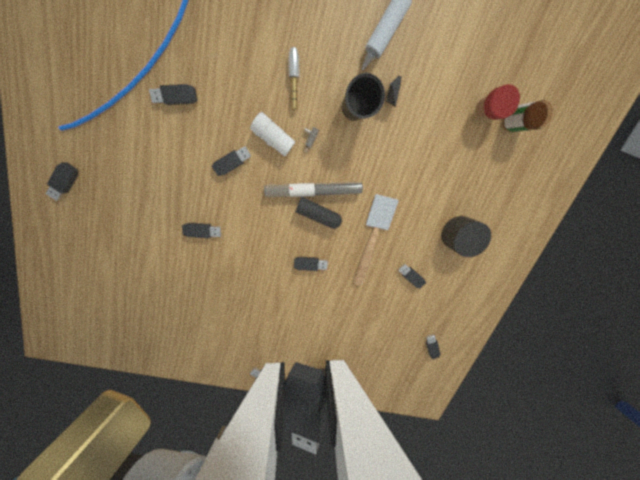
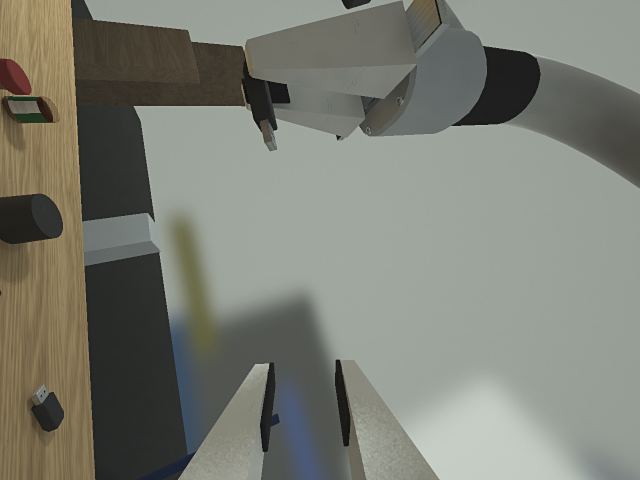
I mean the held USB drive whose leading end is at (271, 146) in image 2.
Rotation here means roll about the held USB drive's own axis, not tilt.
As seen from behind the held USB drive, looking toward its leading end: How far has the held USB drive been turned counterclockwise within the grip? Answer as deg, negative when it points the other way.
-24
